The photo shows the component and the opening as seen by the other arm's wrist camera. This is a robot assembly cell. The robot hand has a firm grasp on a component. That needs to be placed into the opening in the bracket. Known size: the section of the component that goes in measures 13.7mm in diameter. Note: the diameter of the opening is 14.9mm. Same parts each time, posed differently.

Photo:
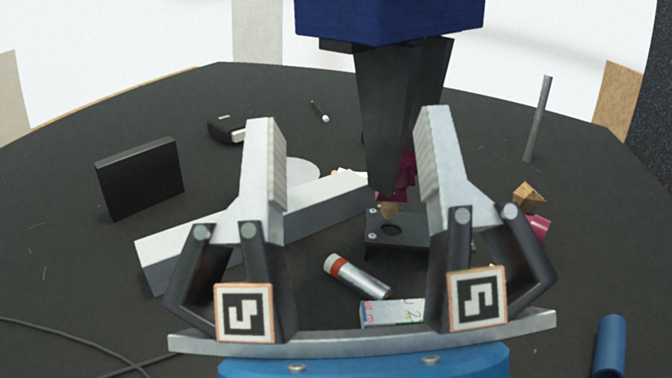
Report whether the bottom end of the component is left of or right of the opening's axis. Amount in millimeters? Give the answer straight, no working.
4 mm left
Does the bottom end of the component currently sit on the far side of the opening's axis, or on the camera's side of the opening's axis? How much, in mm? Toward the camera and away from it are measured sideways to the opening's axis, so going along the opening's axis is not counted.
10 mm to the far side
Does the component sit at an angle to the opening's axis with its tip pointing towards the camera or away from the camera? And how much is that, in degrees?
5° away
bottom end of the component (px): (388, 217)
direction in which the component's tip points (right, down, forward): [0.01, 0.82, 0.57]

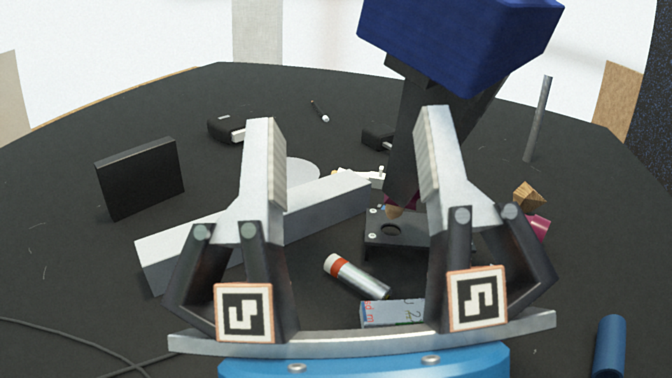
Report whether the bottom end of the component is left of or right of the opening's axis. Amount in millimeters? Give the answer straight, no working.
2 mm left
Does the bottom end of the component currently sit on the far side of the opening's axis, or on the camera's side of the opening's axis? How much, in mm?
4 mm to the far side
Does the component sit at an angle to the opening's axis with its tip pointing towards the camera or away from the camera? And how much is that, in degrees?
15° away
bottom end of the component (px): (390, 216)
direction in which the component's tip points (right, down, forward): [-0.18, 0.66, 0.73]

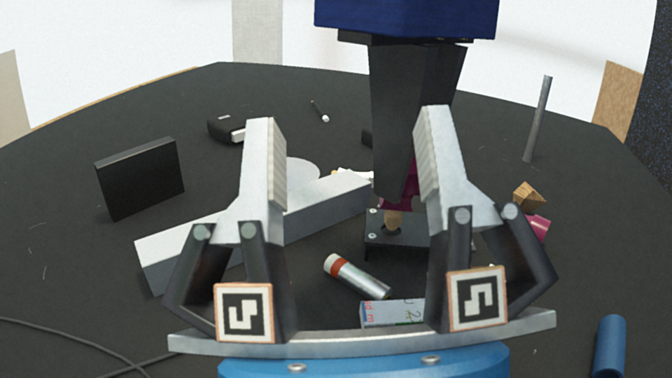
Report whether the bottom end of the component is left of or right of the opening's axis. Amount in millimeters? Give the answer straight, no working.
0 mm
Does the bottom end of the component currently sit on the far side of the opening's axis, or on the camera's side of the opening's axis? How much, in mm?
0 mm
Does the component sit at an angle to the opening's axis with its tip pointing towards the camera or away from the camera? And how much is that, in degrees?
0°
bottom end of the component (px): (391, 228)
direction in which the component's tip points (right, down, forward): [-0.05, 0.86, 0.51]

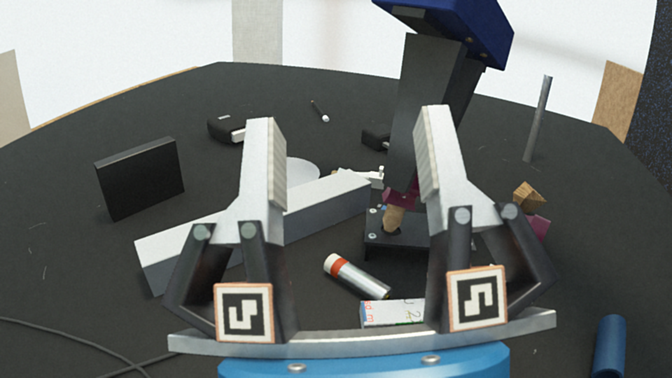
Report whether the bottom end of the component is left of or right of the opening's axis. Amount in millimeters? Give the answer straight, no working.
2 mm left
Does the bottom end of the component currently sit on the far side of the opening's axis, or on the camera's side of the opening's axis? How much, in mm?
5 mm to the camera's side
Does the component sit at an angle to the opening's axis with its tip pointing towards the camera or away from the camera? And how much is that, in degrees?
16° towards
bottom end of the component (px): (388, 230)
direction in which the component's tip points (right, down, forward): [-0.26, 0.92, 0.29]
